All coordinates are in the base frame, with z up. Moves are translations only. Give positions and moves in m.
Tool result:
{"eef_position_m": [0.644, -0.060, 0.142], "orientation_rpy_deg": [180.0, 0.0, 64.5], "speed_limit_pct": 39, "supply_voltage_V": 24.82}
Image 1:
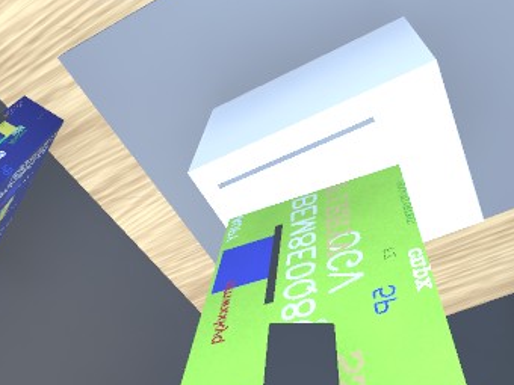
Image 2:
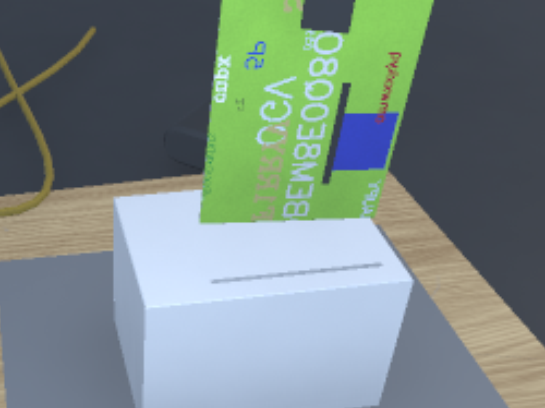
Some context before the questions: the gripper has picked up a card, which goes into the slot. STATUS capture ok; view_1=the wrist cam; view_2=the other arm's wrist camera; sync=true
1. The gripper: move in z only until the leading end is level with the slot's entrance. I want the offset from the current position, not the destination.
[0.000, 0.000, -0.015]
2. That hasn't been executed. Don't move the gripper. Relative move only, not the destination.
[0.000, 0.000, 0.000]
